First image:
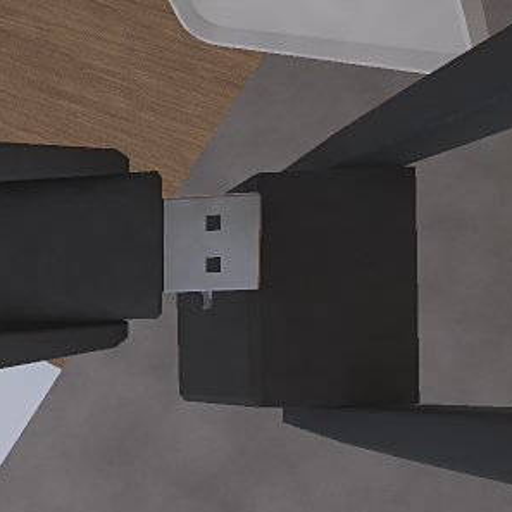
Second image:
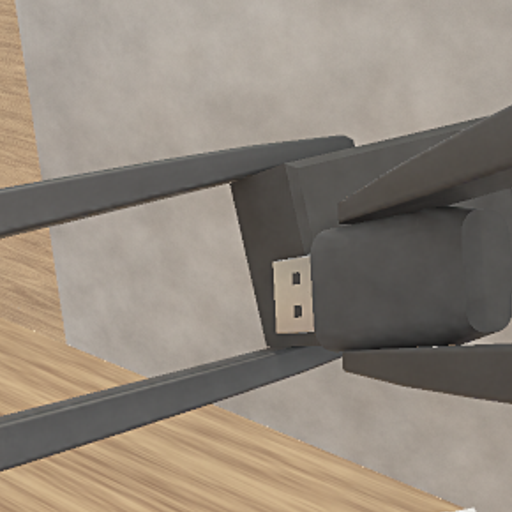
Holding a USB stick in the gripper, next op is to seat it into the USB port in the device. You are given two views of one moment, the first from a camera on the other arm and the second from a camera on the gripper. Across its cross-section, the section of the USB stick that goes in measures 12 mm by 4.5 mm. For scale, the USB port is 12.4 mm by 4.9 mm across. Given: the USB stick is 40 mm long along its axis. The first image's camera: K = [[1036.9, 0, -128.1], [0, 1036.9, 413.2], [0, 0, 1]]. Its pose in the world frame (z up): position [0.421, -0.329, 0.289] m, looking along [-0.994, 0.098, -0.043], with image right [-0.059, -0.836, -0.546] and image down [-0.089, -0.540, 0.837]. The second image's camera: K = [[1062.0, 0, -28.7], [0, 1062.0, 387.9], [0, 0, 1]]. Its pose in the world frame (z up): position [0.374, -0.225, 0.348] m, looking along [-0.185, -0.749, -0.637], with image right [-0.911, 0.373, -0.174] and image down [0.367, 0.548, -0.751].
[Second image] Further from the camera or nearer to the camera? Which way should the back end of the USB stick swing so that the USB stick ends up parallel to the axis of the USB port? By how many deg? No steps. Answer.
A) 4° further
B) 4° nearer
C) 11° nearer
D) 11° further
C
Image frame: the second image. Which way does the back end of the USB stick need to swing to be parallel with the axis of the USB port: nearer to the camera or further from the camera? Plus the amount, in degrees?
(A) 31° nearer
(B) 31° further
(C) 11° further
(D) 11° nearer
D
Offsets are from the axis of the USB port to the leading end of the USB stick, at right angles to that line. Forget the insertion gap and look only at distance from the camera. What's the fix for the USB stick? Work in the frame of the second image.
Move it away from the camera.
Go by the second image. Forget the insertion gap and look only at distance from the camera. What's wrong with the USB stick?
Too close to the camera.
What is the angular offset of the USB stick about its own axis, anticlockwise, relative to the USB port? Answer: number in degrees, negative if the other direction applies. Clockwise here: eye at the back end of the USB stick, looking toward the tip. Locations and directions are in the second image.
-11
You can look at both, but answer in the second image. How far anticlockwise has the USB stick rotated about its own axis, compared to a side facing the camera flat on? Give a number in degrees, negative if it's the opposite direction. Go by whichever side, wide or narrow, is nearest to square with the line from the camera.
-5
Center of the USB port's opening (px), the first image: (206, 266)
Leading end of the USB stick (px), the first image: (258, 240)
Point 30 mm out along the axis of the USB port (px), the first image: (10, 274)
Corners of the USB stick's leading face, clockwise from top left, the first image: (257, 192), (261, 193), (259, 289), (255, 285)
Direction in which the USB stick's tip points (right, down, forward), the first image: [0.97, -0.01, -0.24]
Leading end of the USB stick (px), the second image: (284, 297)
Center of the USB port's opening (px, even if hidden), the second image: (424, 258)
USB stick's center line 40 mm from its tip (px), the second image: (486, 271)
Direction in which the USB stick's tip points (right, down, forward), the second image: [-0.39, 0.01, 0.92]
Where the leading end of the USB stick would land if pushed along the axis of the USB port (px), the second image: (283, 297)
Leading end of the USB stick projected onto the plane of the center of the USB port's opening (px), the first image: (263, 240)
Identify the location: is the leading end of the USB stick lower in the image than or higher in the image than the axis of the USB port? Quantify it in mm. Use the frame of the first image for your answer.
Higher, 3.3 mm
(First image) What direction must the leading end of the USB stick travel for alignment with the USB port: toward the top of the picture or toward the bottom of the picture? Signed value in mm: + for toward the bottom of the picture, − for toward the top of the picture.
+3.3
